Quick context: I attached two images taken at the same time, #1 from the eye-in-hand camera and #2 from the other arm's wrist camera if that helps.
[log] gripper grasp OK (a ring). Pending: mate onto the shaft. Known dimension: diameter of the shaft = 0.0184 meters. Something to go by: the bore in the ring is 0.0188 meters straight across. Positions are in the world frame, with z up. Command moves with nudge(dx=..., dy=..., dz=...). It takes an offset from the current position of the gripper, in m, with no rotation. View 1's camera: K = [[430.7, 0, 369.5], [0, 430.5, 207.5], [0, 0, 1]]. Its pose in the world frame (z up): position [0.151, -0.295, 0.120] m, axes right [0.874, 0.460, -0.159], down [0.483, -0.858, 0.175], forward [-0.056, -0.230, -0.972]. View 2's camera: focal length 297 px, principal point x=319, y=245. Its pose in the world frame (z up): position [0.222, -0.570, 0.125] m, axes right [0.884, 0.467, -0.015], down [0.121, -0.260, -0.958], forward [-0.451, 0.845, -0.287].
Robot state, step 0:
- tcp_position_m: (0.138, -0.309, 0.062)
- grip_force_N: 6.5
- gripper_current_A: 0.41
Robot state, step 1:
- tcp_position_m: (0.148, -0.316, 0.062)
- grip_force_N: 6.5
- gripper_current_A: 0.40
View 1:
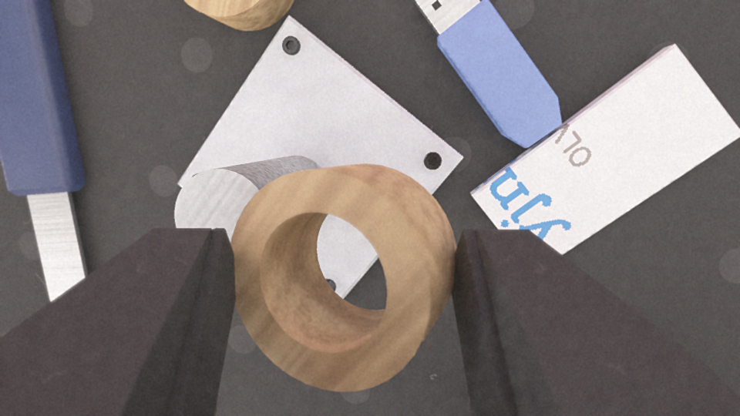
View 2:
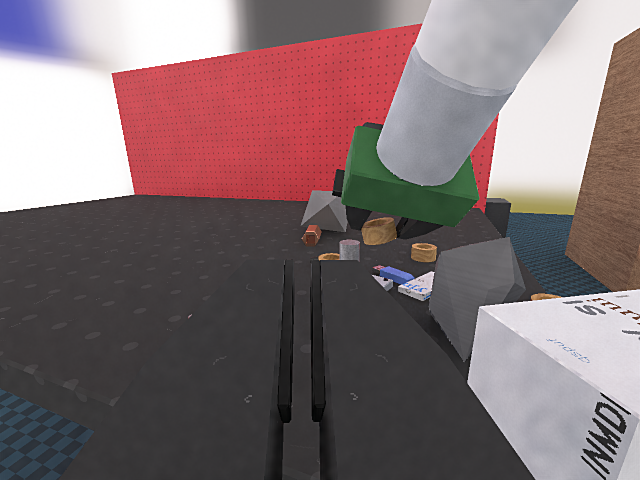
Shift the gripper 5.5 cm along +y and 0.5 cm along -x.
nudge(dx=-0.005, dy=0.055, dz=0.000)
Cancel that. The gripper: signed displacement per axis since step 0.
(0.010, -0.007, 0.000)
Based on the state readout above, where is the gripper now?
(0.148, -0.316, 0.062)
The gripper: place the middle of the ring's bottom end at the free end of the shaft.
nudge(dx=-0.026, dy=-0.009, dz=-0.004)
